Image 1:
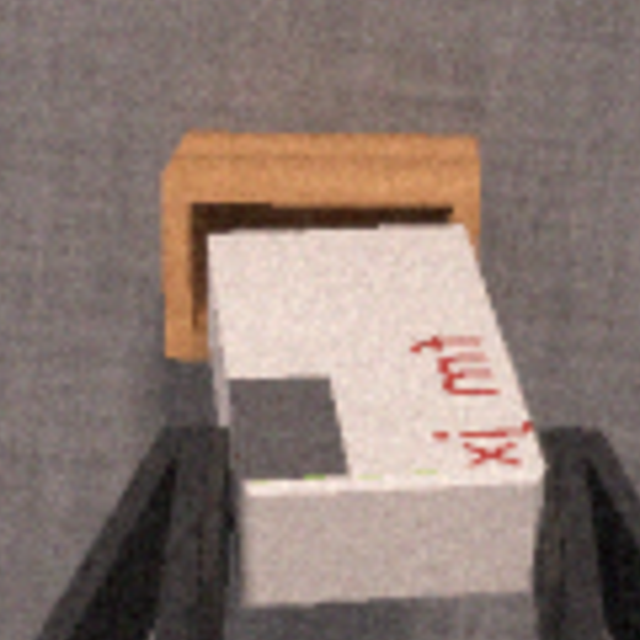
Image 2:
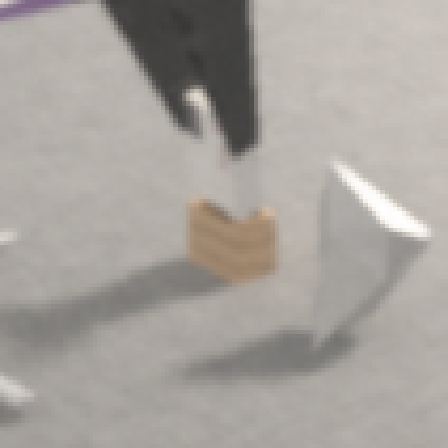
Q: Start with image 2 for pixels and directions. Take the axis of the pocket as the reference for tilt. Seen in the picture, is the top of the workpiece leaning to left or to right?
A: left

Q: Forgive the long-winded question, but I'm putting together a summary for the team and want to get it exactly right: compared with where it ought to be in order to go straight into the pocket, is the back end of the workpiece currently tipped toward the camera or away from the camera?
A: Toward

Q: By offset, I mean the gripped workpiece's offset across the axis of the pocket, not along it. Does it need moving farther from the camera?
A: Yes.

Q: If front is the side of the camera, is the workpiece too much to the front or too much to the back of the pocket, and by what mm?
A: Too much to the front, 1.1 mm.
